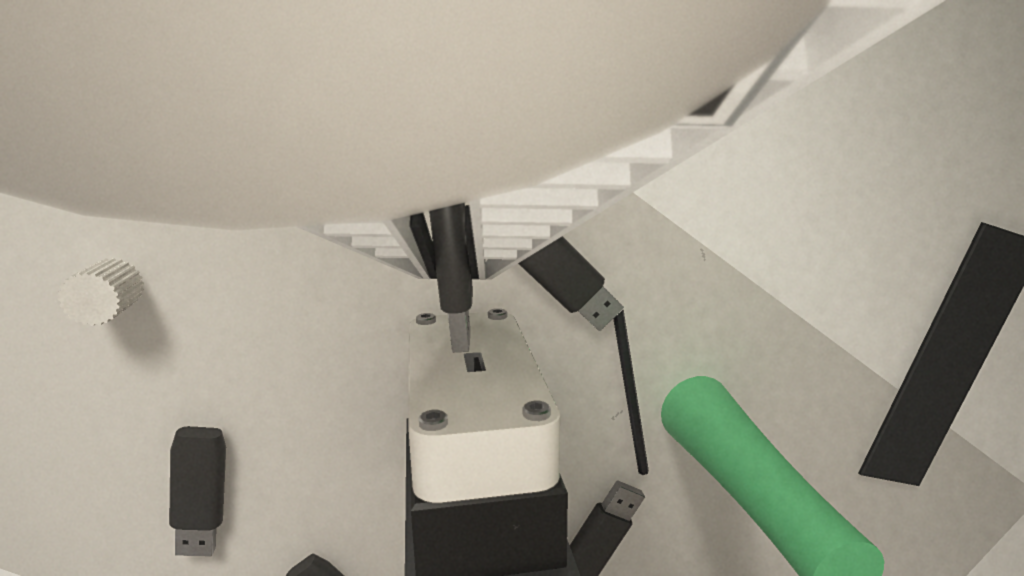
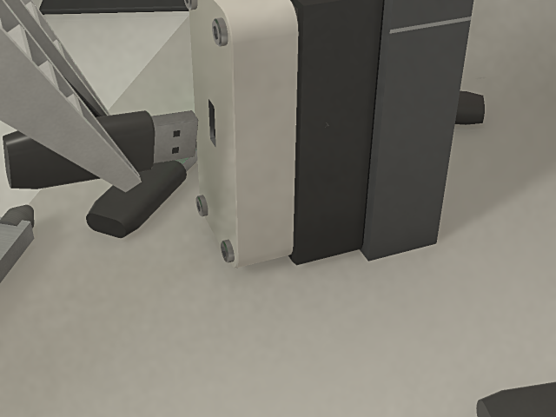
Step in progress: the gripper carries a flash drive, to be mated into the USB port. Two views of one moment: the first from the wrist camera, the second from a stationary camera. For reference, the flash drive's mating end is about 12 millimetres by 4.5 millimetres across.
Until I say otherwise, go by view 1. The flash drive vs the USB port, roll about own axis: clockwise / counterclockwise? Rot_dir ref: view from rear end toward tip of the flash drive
clockwise
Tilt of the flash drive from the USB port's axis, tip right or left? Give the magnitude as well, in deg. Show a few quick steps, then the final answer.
Tip at [461, 341]
30 mm back along its center line: [450, 234]
If it were straight, that would be at [457, 231]
The difference has a component of 6.8 px left
At about 4.01 px/mm, that's 6.8 / 4.01 = 1.7 mm
Its rear end leans asin(1.7 / 30) = 3° that way, so its tip points right
Answer: right, 3°
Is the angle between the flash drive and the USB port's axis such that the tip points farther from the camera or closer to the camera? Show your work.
Tip at [461, 341]
30 mm back along its center line: [450, 234]
If it were straight, that would be at [457, 231]
The difference has a component of 2.1 px closer to the camera
At about 0.85 px/mm, that's 2.1 / 0.85 = 2.5 mm
Its rear end leans asin(2.5 / 30) = 5° that way, so its tip points farther from the camera
Answer: farther
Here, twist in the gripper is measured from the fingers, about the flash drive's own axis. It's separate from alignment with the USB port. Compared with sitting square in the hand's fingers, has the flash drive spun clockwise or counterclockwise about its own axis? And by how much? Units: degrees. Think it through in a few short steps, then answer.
Across its tip, its midline runs from [453, 342] to [470, 341]
Square in the fingers, that would run from [453, 342] to [470, 341]
So it's rolled about 0°
Answer: 0°
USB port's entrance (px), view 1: [474, 361]
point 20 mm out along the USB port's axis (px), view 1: [472, 291]
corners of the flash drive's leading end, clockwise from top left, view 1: [454, 332], [470, 331], [469, 352], [452, 353]
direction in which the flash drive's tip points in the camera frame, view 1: [0.06, 0.92, 0.38]
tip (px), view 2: [193, 133]
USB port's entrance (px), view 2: [212, 123]
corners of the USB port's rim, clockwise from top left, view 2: [208, 98], [214, 106], [216, 148], [210, 139]
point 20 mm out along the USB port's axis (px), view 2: [138, 137]
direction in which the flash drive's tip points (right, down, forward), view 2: [0.90, -0.18, 0.40]
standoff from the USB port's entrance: 6.0 mm
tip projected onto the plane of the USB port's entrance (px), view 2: [216, 129]
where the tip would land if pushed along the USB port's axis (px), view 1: [462, 362]
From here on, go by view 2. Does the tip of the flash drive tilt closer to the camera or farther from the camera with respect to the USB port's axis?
farther
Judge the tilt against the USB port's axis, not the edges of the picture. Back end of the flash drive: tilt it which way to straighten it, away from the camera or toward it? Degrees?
Away from the camera, 5°
